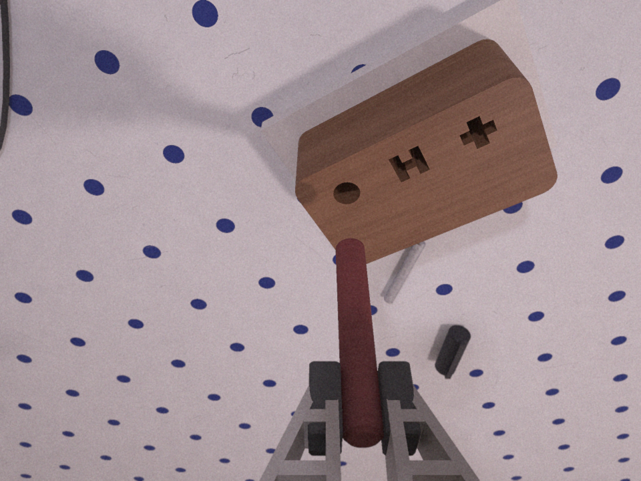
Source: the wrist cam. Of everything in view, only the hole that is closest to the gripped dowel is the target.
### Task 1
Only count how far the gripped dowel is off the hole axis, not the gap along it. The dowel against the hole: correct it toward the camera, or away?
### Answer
toward the camera
